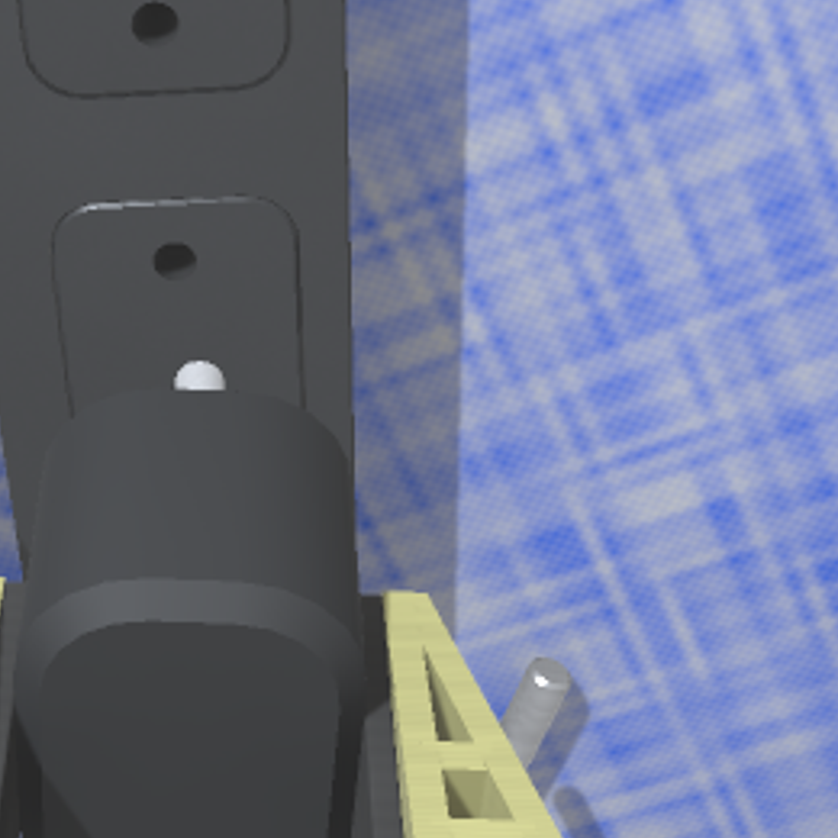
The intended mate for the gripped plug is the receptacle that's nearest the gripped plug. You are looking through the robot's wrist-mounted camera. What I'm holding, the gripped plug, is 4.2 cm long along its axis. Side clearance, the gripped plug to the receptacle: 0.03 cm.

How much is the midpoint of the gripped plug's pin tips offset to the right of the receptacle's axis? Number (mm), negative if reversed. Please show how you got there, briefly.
Tip at (197, 459), receptacle at (180, 332)
Gap along the axis ≈ 38.9 mm
Pushed straight in, it lands at (203, 250)
Its miss has a component of 19.5 px to the right
Scale that way ≈ 8.79 px/mm
Offset = 19.5 / 8.79 = 2.2 mm
Final answer: +2.2

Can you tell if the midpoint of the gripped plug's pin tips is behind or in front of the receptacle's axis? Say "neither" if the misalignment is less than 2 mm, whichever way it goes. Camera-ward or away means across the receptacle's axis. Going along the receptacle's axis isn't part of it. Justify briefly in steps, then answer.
Tip at (197, 459), receptacle at (180, 332)
Gap along the axis ≈ 38.9 mm
Pushed straight in, it lands at (203, 250)
Its miss has a component of 83.0 px toward the viewer
Scale that way ≈ 7.47 px/mm
Offset = 83.0 / 7.47 = 11.1 mm
Final answer: In front

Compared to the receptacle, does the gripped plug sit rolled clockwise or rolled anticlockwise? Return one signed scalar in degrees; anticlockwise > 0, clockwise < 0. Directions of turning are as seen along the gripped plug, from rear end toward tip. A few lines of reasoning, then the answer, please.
Across its tip, its midline runs from (175, 459) to (219, 460)
Matched to the receptacle, that would run from (175, 460) to (219, 458)
So it's rolled about 5° clockwise
Final answer: -5

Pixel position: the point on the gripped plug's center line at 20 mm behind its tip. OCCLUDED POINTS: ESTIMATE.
(192, 601)

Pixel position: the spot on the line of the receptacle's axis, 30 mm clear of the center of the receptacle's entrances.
(173, 492)

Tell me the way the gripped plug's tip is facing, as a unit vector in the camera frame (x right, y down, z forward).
[0.04, -0.58, 0.81]

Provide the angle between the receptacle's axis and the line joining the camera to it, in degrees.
33 deg

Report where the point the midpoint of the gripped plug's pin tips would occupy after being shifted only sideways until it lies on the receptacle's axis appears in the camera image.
(170, 548)

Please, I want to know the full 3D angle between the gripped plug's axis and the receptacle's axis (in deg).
1 deg
